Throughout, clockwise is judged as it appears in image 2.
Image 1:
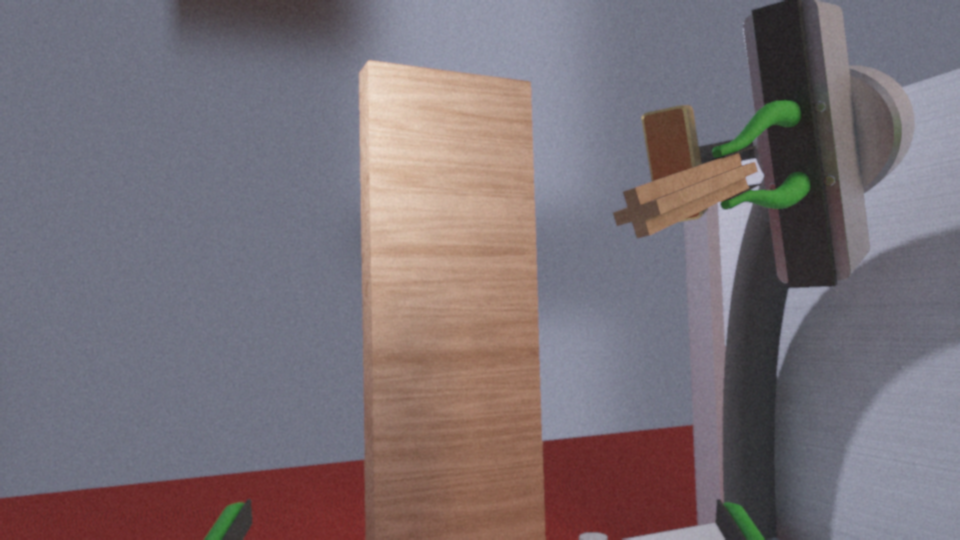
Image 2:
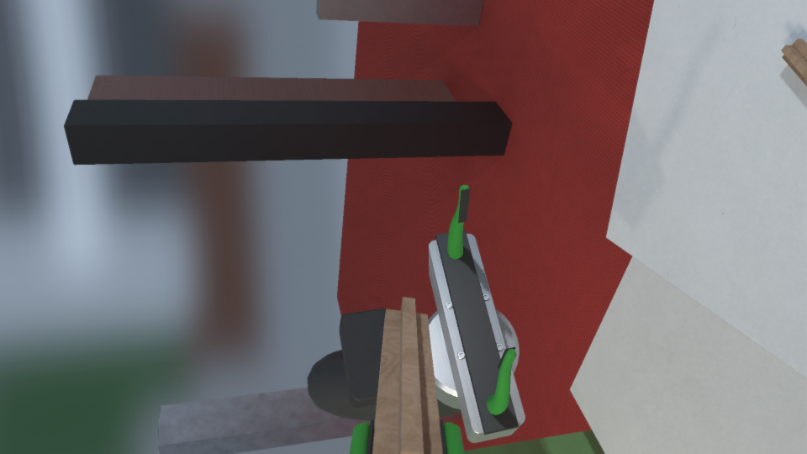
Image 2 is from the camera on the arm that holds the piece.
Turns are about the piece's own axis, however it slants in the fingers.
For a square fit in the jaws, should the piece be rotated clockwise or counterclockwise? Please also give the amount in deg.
8 degrees counterclockwise
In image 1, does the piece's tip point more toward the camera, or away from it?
Toward
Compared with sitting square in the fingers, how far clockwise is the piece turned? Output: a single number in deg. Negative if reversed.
8
